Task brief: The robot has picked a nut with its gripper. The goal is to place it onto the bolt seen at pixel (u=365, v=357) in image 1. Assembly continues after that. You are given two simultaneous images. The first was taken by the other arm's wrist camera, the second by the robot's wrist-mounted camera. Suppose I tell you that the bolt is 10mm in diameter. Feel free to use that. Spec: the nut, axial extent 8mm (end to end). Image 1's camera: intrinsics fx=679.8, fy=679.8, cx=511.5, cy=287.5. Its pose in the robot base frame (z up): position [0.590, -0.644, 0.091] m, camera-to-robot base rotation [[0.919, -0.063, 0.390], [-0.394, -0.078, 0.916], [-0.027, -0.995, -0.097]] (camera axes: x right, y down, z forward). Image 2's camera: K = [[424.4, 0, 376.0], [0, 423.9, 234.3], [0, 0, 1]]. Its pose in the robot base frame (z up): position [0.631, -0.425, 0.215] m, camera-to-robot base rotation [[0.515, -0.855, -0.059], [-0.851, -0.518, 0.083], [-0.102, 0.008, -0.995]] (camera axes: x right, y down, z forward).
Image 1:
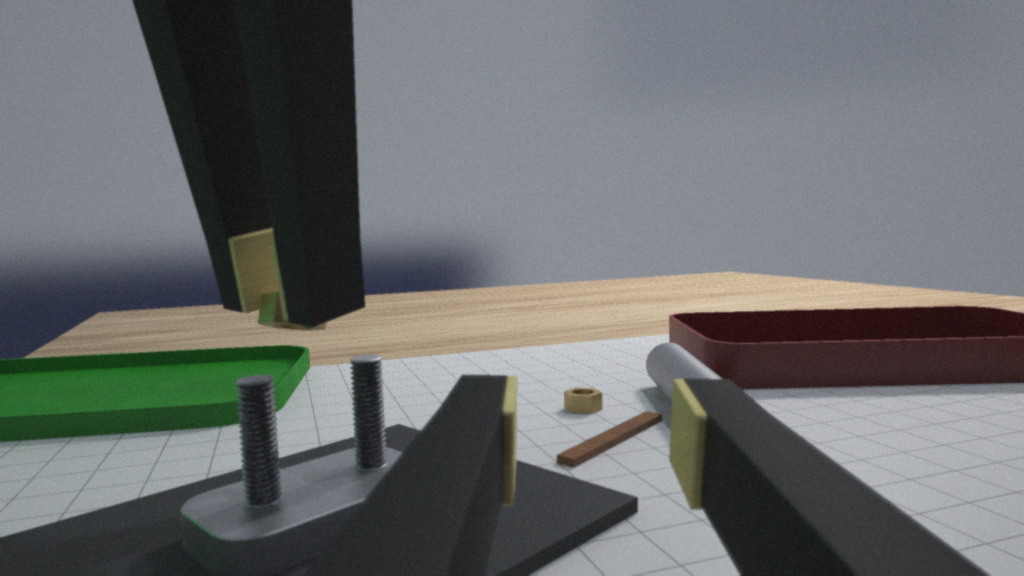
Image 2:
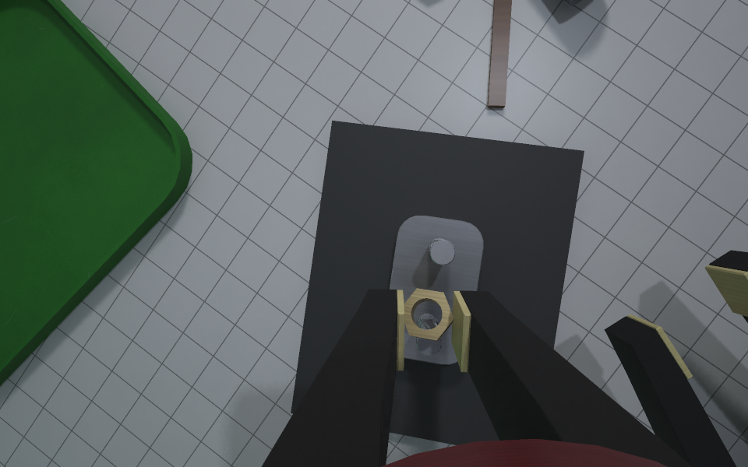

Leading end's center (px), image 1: (292, 327)
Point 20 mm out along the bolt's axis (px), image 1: (362, 292)
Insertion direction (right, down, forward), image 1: [0.03, 0.99, 0.10]
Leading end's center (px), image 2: (428, 315)
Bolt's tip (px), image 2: (442, 252)
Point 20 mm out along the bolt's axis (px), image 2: (445, 255)
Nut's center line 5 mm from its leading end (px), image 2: (427, 314)
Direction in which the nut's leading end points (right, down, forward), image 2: [0.19, 0.26, 0.95]
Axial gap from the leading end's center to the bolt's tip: 12.1 mm
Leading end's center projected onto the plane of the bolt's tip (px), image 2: (427, 309)
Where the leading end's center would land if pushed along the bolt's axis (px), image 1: (294, 369)
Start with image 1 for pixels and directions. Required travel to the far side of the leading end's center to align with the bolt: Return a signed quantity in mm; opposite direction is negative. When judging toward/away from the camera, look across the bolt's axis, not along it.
9.5
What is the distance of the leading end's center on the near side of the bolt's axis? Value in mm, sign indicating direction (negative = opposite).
9.5
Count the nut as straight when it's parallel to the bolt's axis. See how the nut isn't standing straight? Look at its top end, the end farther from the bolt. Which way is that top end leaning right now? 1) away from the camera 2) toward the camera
1
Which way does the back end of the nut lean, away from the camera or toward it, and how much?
Away from the camera, 14 degrees.
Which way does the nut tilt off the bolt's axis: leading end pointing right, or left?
Left
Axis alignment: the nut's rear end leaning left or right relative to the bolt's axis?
Right
